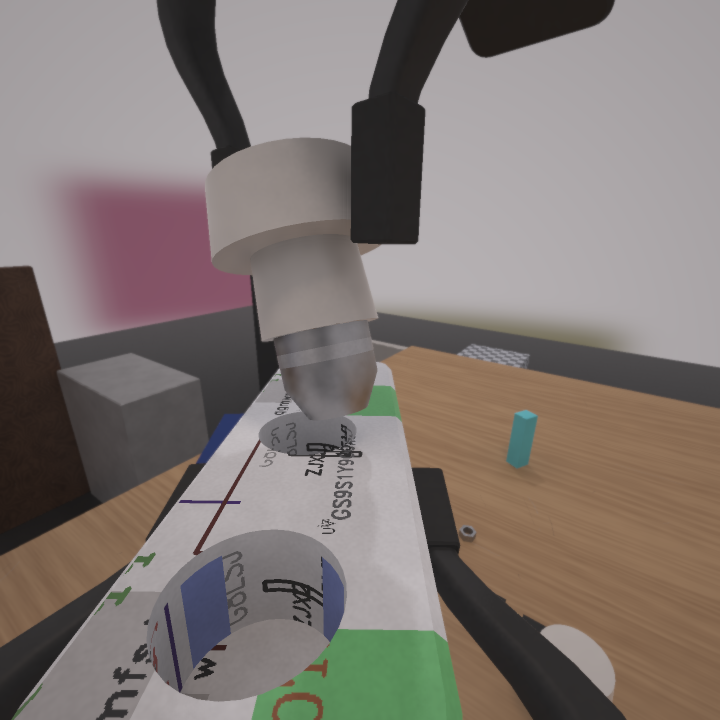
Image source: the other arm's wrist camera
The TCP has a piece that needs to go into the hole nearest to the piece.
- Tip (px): [338, 411]
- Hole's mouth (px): [308, 430]
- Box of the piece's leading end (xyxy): [308, 403, 367, 420]
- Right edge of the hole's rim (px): [356, 428]
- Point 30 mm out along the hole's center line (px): [305, 314]
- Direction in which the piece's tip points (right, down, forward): [0.20, 0.98, 0.07]
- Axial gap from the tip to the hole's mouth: 0.9 cm
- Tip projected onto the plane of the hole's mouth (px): [338, 444]
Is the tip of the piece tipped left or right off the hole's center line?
Right
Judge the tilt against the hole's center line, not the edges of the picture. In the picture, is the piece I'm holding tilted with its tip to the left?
No
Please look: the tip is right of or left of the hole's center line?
Right
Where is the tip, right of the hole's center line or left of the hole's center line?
Right
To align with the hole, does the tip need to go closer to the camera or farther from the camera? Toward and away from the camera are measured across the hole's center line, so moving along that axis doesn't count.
Farther
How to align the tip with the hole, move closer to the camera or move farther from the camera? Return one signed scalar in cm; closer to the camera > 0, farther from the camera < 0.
-0.8
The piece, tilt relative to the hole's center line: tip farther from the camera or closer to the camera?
Closer
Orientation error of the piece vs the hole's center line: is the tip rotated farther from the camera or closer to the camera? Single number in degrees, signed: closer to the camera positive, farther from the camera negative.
13.8
